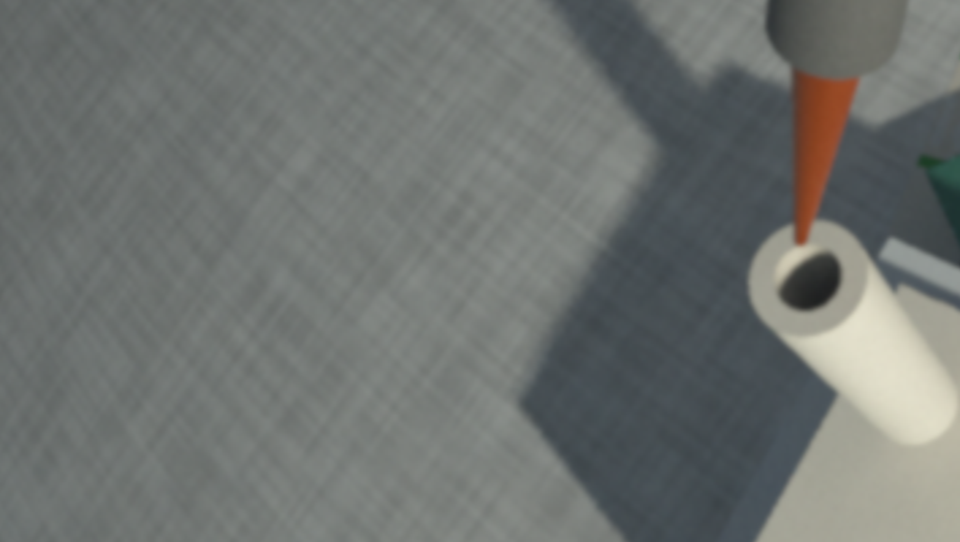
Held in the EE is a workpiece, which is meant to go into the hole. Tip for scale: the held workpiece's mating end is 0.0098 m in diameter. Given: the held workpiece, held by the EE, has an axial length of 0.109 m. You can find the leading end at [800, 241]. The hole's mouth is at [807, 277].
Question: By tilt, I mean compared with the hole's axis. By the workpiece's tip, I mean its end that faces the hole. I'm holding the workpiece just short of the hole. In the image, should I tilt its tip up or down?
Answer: Up
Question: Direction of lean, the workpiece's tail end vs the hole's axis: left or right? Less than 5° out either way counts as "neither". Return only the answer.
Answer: Right
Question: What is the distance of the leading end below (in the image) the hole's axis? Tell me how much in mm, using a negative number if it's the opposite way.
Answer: -2.7
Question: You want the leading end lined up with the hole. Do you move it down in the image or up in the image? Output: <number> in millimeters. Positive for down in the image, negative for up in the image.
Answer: 2.7
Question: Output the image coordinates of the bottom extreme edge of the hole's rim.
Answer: [805, 311]
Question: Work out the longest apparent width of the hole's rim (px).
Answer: 71
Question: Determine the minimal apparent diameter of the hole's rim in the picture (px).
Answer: 64
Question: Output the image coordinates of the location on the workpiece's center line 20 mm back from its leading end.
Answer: [812, 159]
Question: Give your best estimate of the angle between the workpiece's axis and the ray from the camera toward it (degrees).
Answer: 32.9
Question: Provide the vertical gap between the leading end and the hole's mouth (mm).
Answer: 8.2
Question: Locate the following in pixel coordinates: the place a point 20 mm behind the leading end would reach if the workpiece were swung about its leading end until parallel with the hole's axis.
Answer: [757, 186]
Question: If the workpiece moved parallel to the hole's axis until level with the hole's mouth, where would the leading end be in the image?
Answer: [815, 260]
